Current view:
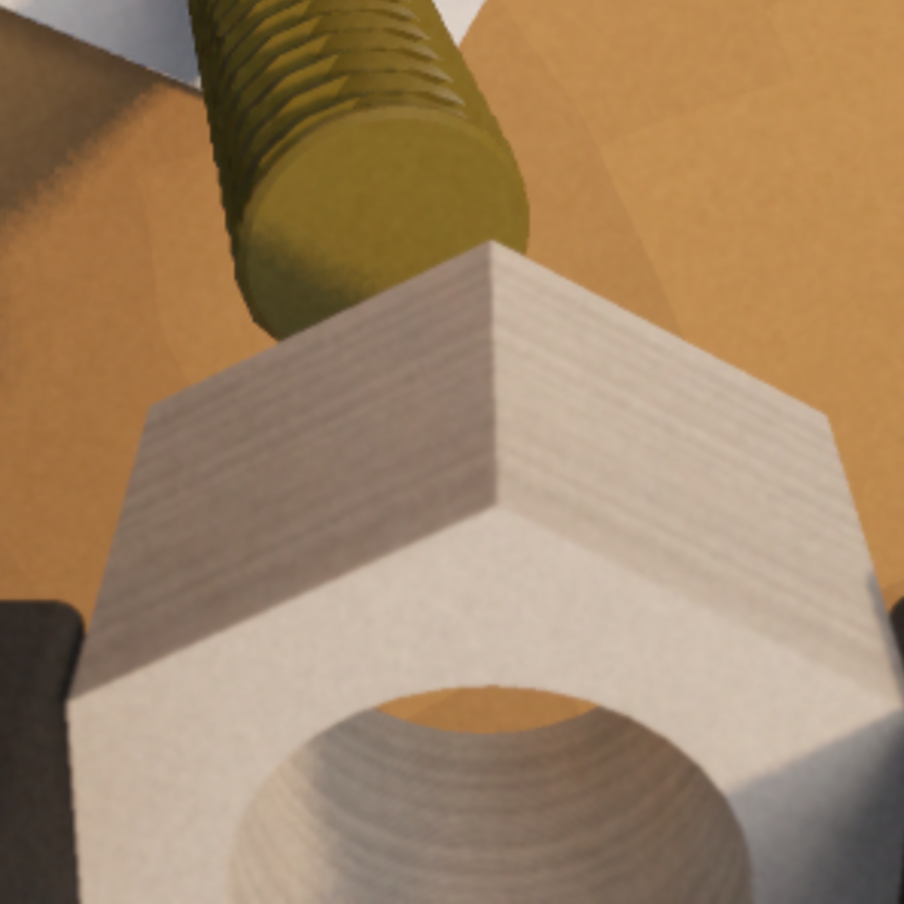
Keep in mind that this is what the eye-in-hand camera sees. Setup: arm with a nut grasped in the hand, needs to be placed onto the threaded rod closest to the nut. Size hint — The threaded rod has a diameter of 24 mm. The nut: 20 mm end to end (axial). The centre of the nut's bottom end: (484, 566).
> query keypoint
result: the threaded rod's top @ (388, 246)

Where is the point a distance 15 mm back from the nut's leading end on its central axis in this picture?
(487, 793)

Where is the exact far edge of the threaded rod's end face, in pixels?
(426, 358)

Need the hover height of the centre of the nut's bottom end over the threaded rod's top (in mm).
32.3

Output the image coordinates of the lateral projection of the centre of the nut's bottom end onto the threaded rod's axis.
(492, 547)

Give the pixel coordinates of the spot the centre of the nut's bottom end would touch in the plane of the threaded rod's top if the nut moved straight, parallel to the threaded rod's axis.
(382, 261)

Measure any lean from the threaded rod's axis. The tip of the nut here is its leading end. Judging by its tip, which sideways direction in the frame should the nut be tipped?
Left

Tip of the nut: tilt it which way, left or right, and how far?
13° to the left

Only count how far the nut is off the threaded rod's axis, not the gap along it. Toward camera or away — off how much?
1.1 mm away from the camera.

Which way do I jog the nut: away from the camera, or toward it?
toward

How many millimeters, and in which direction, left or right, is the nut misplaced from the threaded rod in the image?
0.8 mm, left

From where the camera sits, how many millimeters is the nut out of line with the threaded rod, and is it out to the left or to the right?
0.8 mm, to the left
